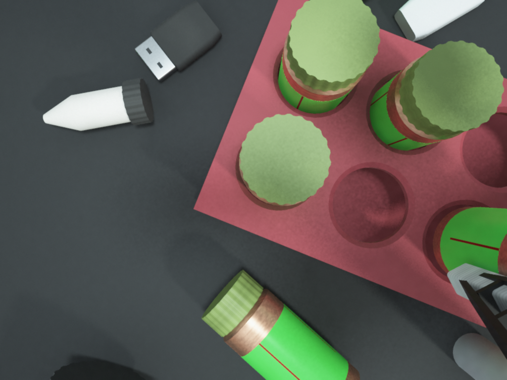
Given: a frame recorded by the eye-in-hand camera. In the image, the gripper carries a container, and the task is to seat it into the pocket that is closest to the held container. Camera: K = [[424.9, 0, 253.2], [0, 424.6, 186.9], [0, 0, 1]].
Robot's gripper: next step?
It's lined up and straight, so guide it straight in.
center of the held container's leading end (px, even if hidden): [467, 243]
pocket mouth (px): [465, 243]
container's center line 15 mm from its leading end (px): [488, 248]
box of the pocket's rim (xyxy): [427, 204, 504, 281]
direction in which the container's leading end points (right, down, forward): [0.00, 0.01, 1.00]
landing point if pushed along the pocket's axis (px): [465, 243]
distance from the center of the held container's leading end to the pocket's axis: 0 mm
